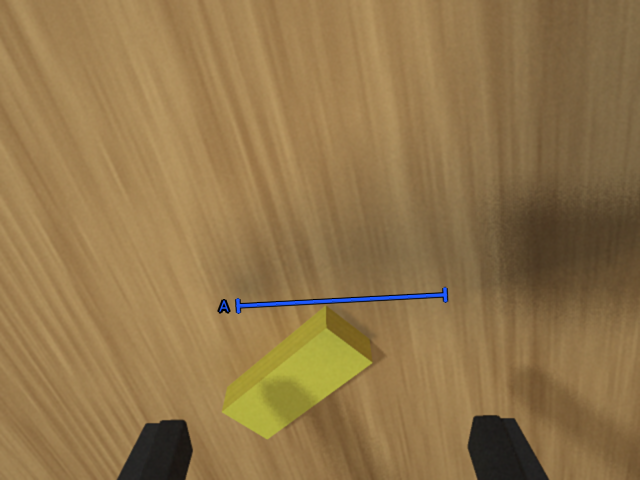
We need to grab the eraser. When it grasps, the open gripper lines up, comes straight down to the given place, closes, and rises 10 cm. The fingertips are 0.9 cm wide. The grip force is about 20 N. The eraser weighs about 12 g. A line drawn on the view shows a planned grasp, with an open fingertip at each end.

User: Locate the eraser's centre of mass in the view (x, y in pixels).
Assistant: (295, 375)

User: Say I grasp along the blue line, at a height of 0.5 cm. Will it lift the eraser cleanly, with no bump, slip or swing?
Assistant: No.
